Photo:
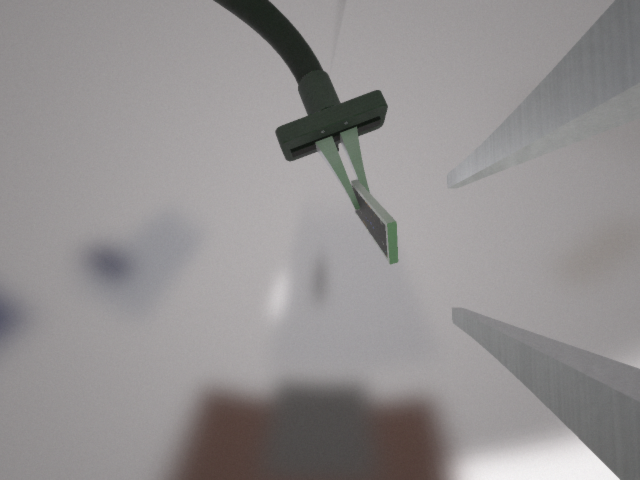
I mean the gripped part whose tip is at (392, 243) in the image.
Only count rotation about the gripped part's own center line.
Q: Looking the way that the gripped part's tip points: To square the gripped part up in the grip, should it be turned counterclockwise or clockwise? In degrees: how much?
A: clockwise, 7°
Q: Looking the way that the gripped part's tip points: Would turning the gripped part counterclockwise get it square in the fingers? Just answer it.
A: no
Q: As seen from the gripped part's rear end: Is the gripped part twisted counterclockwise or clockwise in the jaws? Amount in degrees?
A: counterclockwise, 7°
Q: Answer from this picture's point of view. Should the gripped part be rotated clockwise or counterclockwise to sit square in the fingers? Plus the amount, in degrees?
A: counterclockwise, 7°
